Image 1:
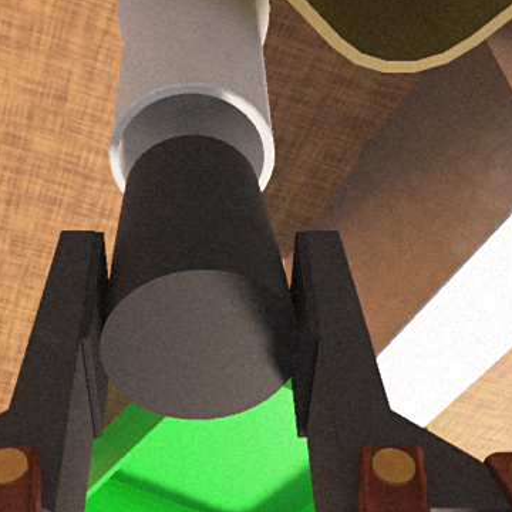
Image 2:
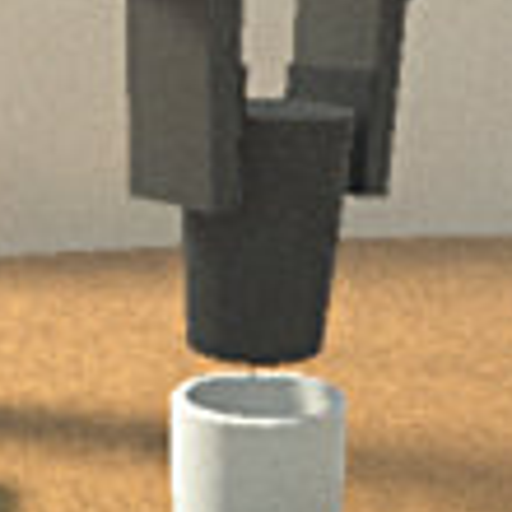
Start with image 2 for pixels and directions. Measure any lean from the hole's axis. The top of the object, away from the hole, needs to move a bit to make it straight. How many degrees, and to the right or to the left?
2° to the left
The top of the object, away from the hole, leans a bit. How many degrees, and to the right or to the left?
2° to the right
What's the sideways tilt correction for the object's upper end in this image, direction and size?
Left, 2°
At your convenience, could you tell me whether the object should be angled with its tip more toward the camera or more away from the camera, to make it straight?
Toward
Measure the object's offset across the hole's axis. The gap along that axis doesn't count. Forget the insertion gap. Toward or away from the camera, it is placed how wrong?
Too far away from the camera
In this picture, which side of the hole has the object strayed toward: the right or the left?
It has strayed toward the left.
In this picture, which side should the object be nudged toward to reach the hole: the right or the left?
It should be nudged toward the right.
